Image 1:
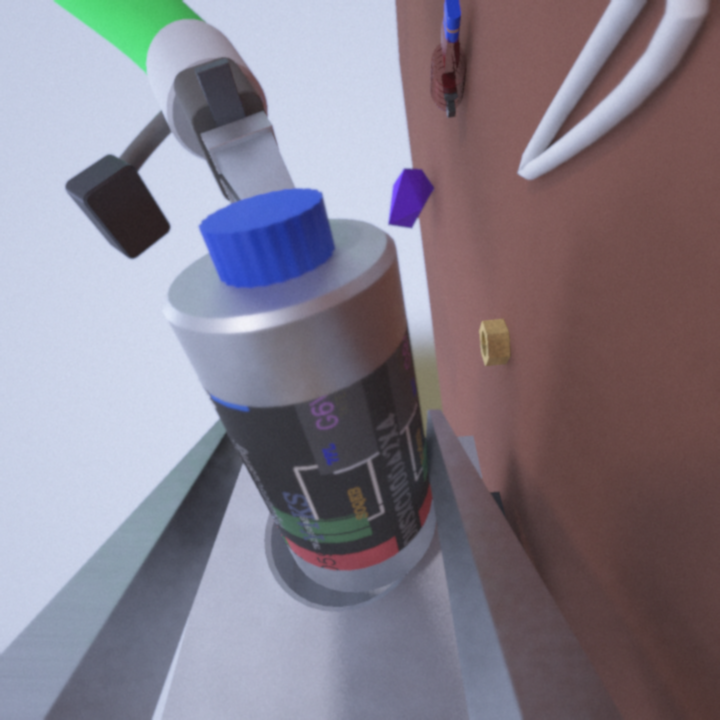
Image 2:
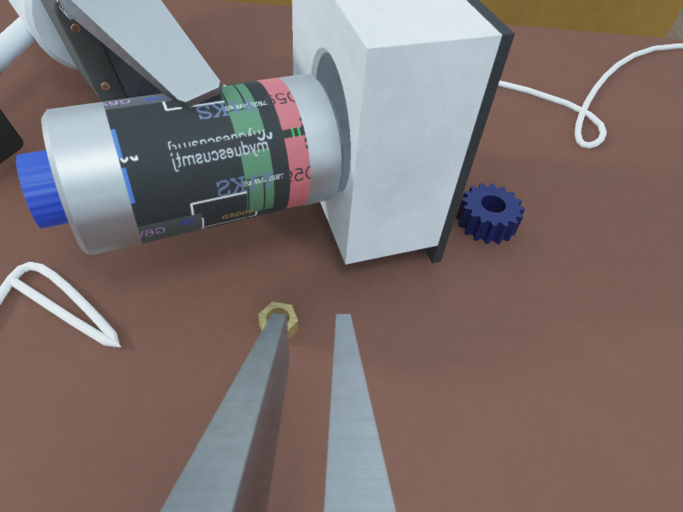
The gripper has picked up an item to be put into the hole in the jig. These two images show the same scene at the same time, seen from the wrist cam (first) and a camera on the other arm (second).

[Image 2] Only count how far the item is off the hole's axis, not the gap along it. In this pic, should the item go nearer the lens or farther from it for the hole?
Nearer
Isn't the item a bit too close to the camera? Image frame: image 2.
No
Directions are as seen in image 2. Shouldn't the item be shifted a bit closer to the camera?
Yes
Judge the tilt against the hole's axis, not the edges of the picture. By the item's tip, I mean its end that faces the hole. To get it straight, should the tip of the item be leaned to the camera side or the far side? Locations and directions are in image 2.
Lean it 7° to the camera side.
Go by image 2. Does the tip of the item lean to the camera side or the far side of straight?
It leans to the far side, by 7°.
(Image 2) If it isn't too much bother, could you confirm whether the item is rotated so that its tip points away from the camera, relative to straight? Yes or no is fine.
Yes
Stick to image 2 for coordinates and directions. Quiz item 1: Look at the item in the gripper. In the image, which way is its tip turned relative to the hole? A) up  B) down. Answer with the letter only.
A
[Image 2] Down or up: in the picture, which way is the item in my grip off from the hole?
down
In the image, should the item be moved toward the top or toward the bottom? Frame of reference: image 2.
Top
